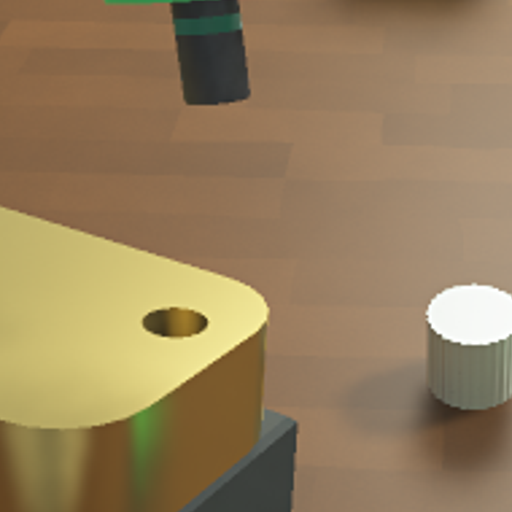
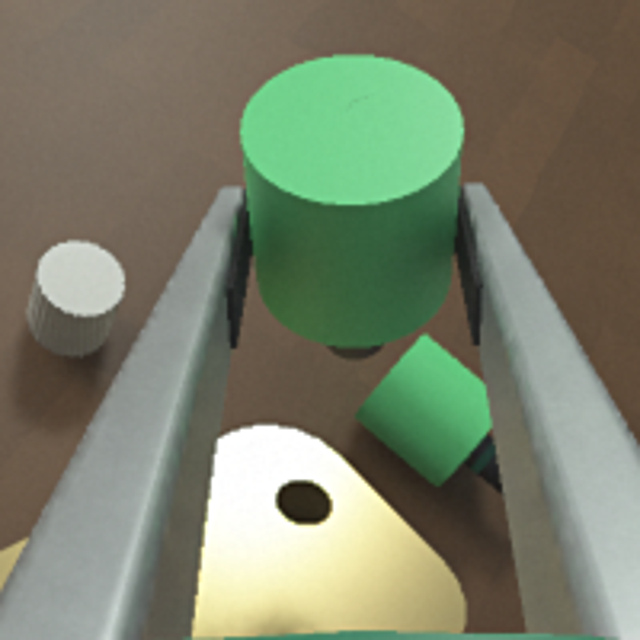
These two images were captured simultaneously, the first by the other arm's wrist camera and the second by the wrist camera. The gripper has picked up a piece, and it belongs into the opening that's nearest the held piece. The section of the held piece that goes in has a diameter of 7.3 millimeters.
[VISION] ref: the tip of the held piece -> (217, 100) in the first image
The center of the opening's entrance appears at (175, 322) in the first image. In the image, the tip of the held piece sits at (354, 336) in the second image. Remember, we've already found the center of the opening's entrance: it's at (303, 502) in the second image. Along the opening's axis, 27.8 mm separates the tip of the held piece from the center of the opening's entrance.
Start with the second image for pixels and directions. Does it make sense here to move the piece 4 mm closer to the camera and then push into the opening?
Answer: Not yet. Tilt the piece's tail end 11° right and 9° farther from the camera, pivoting on its leading end. Then make that move, and push it straight in.
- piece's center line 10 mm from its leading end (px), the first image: (205, 8)
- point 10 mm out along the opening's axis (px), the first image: (177, 245)
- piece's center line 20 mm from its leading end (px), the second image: (353, 215)
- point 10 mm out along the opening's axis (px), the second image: (318, 456)
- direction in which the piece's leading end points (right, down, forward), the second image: [0.00, 0.71, 0.70]
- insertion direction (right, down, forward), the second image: [-0.21, 0.77, 0.60]
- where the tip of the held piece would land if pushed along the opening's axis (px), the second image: (311, 479)
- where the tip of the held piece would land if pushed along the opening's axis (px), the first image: (209, 322)

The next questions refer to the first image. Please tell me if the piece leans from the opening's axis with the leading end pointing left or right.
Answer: right

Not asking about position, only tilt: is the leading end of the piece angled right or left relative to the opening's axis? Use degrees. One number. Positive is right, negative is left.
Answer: 9

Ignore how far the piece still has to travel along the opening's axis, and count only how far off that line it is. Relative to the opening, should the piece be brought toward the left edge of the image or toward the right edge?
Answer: It should be brought toward the left edge.
